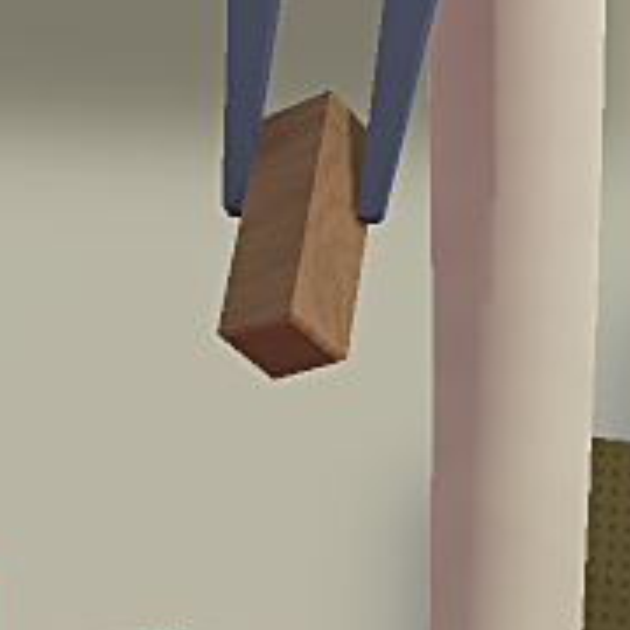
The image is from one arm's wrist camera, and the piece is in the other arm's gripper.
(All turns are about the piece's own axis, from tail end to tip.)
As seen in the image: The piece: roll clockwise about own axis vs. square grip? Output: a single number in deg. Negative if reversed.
-29
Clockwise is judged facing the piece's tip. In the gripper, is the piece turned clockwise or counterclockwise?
counterclockwise
